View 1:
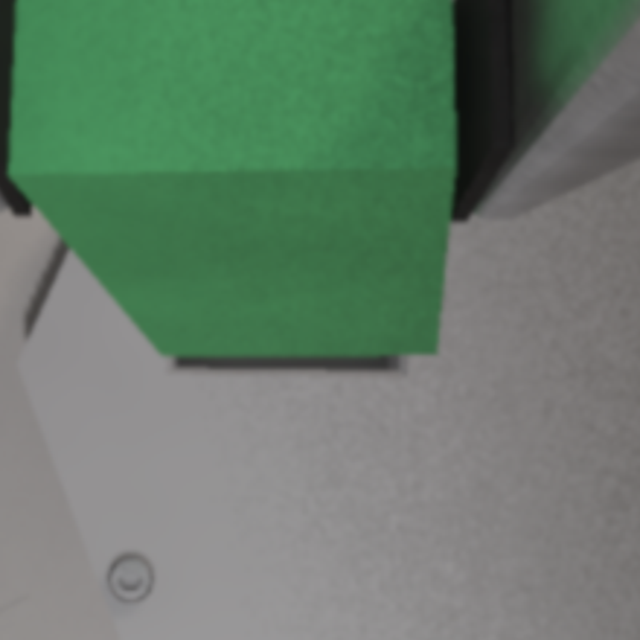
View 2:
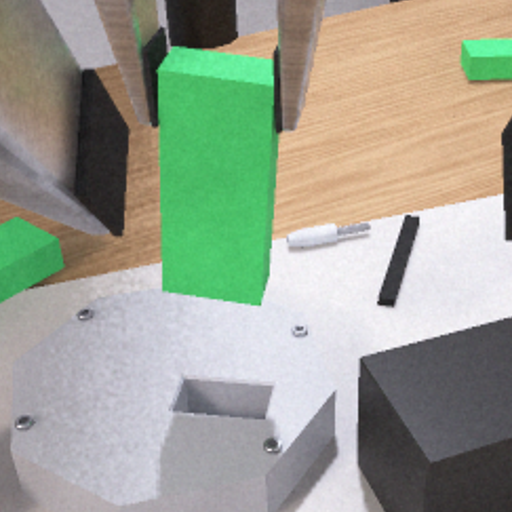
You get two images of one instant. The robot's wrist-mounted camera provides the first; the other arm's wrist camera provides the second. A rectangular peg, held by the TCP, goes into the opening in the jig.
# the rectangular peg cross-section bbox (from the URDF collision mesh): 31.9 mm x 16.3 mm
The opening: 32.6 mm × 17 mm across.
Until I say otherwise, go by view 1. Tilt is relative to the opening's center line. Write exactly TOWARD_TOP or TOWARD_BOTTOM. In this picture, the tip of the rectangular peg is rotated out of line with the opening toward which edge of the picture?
TOWARD_BOTTOM
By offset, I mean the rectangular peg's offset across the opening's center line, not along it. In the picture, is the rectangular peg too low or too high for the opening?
It's too low in the picture.
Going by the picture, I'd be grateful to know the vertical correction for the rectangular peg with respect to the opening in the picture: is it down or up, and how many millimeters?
Up, 5.0 mm
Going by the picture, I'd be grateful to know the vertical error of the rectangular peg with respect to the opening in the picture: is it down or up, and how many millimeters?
Down, 5.0 mm
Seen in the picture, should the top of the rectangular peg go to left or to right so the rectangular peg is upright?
right
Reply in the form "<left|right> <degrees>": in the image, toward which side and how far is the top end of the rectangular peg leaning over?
left 6
